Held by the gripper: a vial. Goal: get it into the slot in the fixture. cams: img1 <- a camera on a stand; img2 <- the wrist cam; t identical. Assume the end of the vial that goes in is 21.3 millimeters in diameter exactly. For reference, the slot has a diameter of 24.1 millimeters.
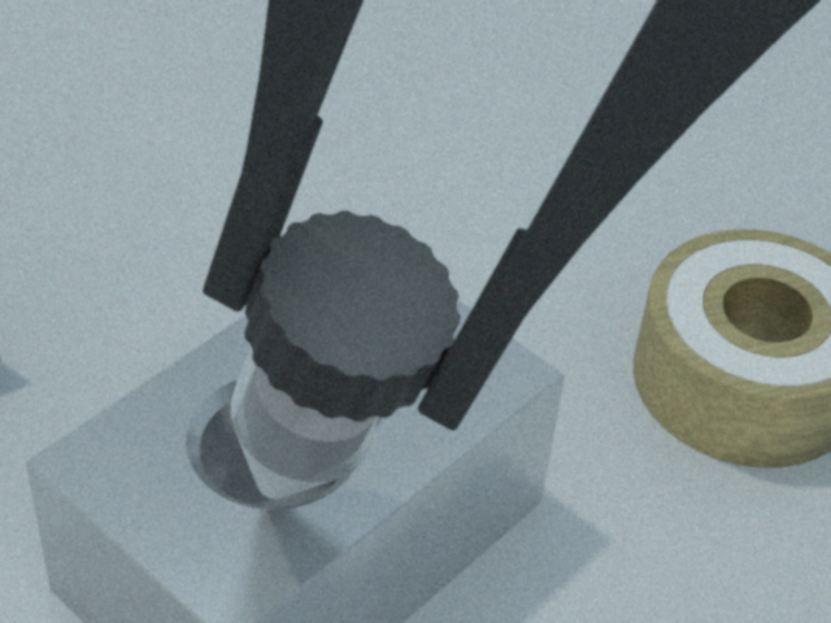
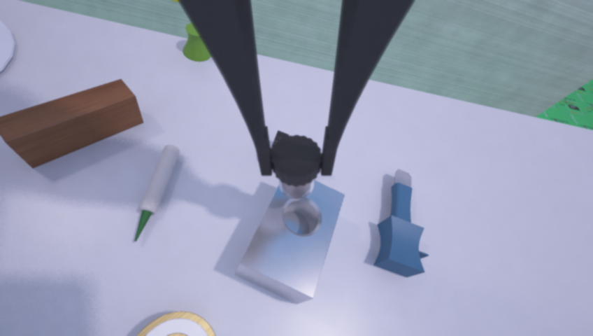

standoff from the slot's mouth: 4.1 mm
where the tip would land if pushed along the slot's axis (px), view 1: (274, 499)
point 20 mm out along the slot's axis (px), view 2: (311, 203)
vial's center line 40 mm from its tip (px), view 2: (296, 164)
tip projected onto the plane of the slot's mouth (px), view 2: (294, 199)
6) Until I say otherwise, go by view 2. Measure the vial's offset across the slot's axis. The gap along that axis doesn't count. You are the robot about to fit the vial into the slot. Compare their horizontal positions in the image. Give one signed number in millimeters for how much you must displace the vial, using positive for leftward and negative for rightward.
-5.1 mm
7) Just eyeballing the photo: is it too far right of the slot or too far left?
It's too far left.
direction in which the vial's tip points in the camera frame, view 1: [-0.30, 0.57, 0.76]
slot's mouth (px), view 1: (275, 438)
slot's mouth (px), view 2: (302, 215)
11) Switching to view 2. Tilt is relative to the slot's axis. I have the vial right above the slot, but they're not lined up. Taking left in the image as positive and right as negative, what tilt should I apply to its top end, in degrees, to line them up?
-15.5°
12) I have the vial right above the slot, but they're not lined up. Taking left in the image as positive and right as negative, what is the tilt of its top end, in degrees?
15.5°
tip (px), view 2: (296, 197)
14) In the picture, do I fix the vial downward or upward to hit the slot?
Fix it downward in the picture.
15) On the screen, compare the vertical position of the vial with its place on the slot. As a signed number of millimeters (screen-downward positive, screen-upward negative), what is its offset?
-11.0 mm
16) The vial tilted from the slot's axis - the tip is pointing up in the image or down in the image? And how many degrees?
down, 0.8°
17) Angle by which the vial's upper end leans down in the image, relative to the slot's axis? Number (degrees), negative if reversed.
-0.8
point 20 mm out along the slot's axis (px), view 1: (274, 353)
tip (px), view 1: (273, 483)
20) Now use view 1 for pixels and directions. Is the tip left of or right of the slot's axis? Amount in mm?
left, 0.3 mm
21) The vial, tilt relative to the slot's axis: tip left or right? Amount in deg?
left, 13.5°
